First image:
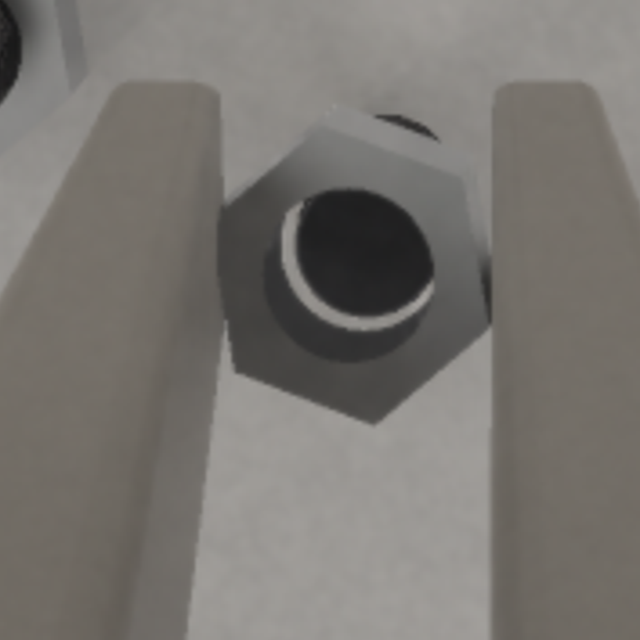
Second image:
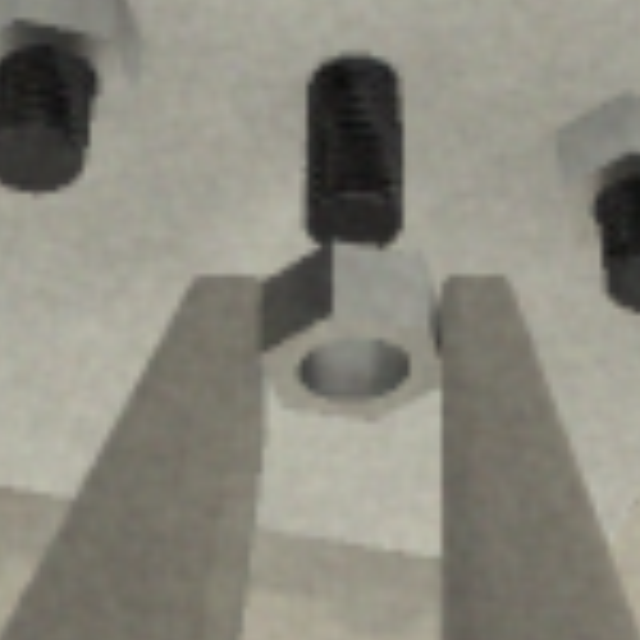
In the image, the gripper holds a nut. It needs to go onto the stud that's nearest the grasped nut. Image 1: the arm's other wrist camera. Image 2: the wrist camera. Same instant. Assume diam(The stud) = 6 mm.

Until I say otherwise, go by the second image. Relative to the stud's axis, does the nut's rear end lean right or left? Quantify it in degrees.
Right, 2 degrees
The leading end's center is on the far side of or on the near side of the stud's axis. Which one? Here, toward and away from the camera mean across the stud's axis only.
Far side
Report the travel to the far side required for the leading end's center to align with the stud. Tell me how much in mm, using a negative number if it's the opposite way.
-1
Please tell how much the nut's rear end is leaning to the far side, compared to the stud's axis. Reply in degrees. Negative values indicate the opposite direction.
2
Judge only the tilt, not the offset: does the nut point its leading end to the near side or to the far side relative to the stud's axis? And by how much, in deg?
Near side, 2 degrees
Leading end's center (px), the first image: [363, 245]
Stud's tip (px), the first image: [366, 246]
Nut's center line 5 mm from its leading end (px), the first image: [348, 274]
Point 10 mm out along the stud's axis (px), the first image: [346, 314]
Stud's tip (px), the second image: [353, 227]
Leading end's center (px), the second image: [351, 292]
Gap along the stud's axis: 4 mm
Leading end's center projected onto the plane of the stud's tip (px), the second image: [351, 237]
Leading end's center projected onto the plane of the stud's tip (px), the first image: [370, 221]
